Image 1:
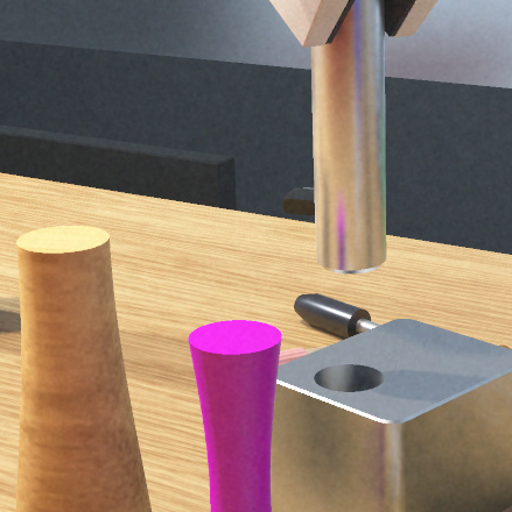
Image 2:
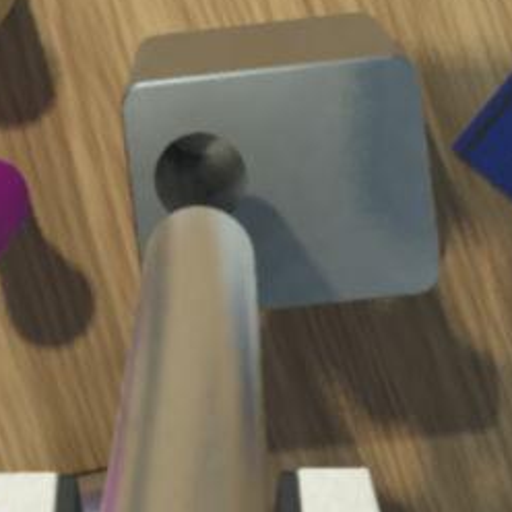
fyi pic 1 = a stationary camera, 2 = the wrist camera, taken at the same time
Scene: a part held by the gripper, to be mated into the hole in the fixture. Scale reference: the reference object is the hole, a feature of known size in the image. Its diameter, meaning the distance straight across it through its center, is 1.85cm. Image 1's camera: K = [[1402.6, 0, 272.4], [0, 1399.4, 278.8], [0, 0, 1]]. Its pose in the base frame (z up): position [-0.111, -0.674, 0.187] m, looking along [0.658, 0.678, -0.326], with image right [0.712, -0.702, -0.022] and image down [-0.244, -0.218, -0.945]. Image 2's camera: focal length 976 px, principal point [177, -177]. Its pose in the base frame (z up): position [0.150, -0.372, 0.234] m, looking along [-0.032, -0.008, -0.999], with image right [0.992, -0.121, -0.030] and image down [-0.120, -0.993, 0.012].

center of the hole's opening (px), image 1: [349, 377]
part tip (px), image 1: [351, 264]
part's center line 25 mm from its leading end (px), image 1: [349, 169]
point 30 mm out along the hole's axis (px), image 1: [348, 269]
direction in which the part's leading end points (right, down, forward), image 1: [0.03, 0.94, 0.34]
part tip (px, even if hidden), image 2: [199, 256]
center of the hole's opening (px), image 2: [200, 178]
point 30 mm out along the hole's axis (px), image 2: [199, 246]
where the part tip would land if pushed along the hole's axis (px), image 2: [201, 183]
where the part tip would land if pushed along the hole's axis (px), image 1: [351, 378]

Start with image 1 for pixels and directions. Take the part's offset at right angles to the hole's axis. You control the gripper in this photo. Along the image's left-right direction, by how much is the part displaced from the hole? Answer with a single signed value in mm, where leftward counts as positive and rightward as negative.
-0.7 mm

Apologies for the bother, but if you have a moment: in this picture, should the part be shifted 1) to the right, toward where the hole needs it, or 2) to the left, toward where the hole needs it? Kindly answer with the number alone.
2

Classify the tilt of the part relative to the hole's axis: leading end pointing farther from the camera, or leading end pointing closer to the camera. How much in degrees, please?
1 degree farther

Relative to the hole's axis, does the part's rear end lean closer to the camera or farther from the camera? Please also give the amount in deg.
1 degree closer
